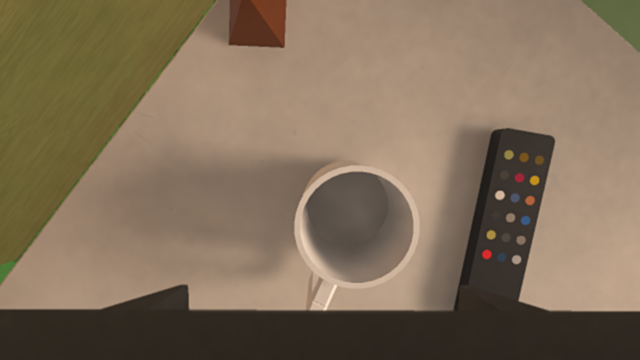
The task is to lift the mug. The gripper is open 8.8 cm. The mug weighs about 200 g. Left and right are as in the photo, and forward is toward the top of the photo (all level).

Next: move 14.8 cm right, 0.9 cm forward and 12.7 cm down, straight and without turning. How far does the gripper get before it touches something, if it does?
All the way

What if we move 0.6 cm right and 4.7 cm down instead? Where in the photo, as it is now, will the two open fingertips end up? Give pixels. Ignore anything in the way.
[240, 261] and [433, 261]

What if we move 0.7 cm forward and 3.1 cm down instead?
[216, 256] and [430, 257]

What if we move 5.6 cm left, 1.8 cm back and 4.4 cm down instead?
[102, 302] and [296, 303]

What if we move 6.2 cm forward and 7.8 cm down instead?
[240, 129] and [407, 128]
